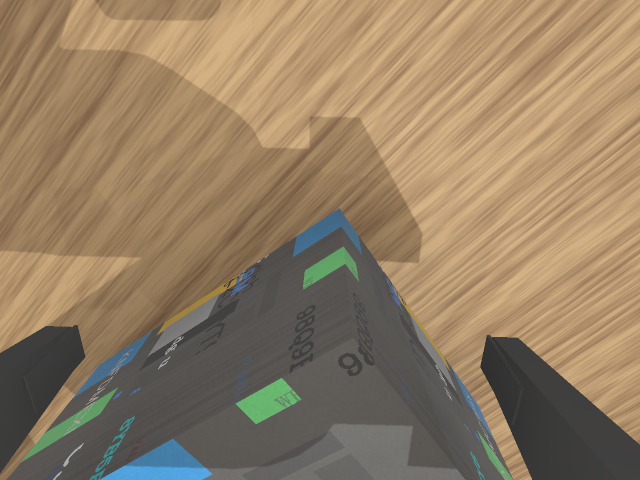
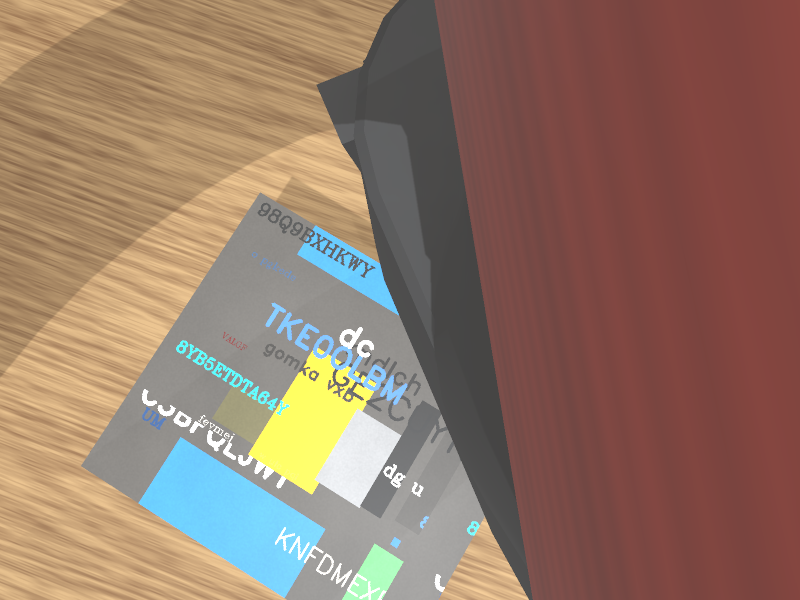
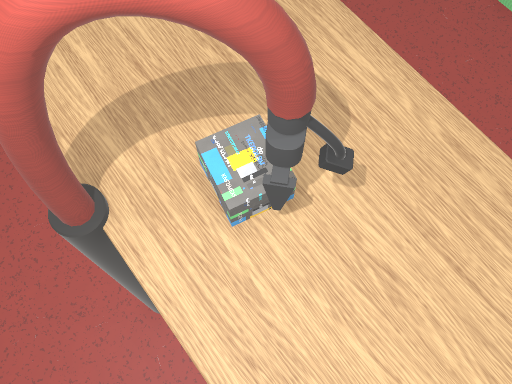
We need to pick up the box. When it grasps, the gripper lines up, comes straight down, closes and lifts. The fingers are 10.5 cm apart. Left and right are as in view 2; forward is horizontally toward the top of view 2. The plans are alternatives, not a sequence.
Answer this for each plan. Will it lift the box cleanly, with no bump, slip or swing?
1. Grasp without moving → No.
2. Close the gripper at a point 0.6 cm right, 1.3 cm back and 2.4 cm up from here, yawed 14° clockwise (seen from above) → No.
